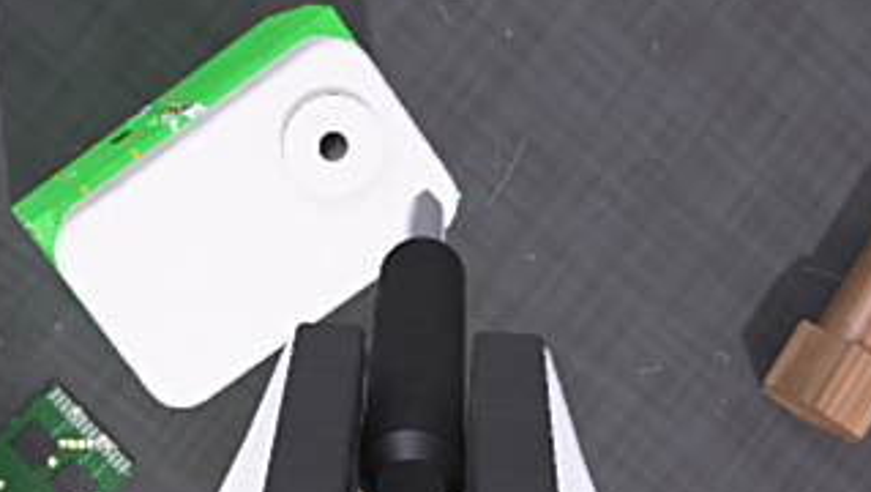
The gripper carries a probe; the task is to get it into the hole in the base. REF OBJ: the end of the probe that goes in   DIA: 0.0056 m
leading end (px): x=426, y=190
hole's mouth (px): x=333, y=146
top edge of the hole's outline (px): x=333, y=130
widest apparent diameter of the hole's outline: 32 px
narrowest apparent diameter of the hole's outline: 31 px
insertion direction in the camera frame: [-0.07, -0.18, 0.98]
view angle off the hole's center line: 10°
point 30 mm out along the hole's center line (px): x=356, y=163
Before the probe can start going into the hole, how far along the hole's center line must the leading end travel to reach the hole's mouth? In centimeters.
Unclear when looking along the axis: roughly 7.9 to 11.1 cm. A look from the side would help.
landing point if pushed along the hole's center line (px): x=341, y=135
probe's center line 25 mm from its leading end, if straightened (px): x=463, y=215
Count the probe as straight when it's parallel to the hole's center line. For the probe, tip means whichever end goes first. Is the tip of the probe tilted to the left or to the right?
The tip is tilted to the right.
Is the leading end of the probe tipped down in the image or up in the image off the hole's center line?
up
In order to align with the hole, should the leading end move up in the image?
no
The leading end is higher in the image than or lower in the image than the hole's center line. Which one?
higher
